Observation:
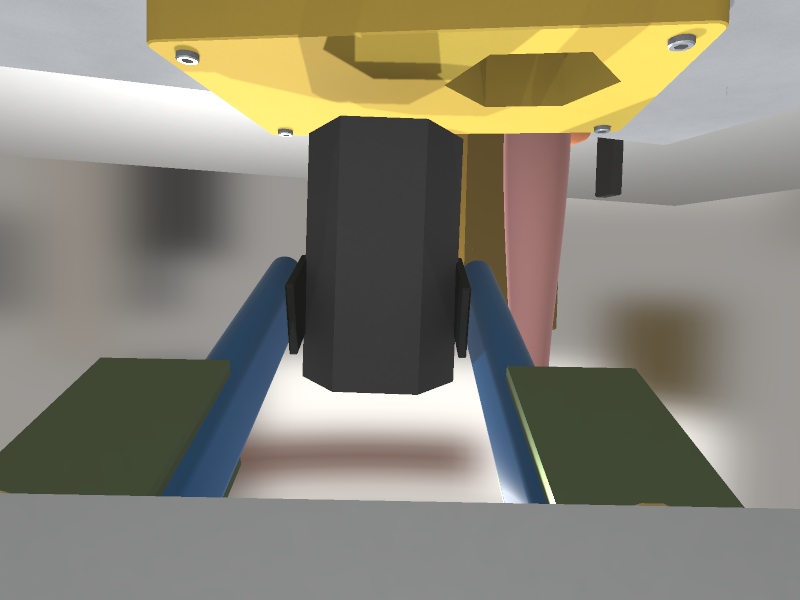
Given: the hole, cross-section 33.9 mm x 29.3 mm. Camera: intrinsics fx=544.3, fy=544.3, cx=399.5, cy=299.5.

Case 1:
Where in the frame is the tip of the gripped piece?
(386, 136)
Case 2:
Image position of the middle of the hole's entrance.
(530, 83)
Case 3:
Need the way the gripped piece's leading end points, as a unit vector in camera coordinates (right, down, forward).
[0.04, -1.00, -0.05]
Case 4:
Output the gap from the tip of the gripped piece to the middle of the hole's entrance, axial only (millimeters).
9.8 mm
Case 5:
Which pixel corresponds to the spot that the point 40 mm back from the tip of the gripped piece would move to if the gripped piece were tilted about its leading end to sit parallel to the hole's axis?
(382, 331)
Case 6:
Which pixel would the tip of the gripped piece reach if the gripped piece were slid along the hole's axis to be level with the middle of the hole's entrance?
(387, 87)
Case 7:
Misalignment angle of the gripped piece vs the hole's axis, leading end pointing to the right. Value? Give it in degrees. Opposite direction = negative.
0.8
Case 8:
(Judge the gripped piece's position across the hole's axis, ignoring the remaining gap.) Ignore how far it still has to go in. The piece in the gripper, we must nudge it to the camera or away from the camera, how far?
To the camera, 1.3 mm.
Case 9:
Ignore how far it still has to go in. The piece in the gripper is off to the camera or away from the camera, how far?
Away from the camera, 1.3 mm.
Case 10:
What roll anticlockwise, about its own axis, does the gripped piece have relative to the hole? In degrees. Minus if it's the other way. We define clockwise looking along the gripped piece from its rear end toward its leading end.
-7.4
